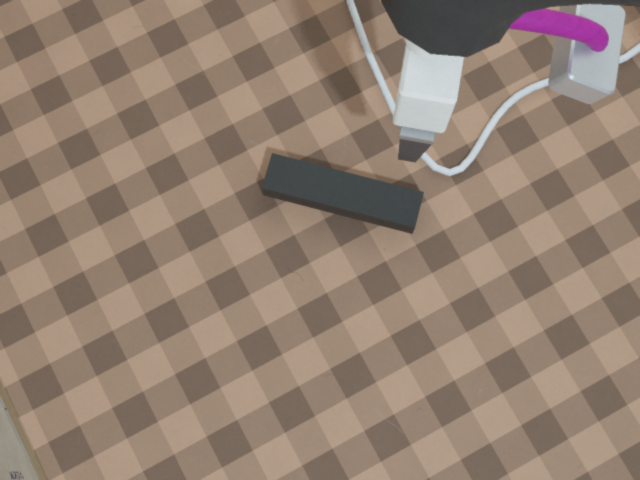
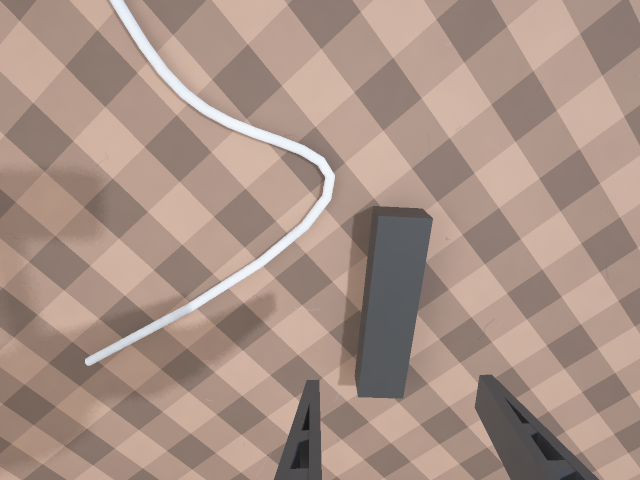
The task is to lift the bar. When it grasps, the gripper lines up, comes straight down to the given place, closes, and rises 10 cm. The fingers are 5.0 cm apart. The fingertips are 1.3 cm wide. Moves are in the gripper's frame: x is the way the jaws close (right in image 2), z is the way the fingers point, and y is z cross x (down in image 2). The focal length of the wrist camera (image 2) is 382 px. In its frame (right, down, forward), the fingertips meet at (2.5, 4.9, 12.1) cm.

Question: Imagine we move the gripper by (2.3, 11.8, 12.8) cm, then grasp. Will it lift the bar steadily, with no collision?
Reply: No
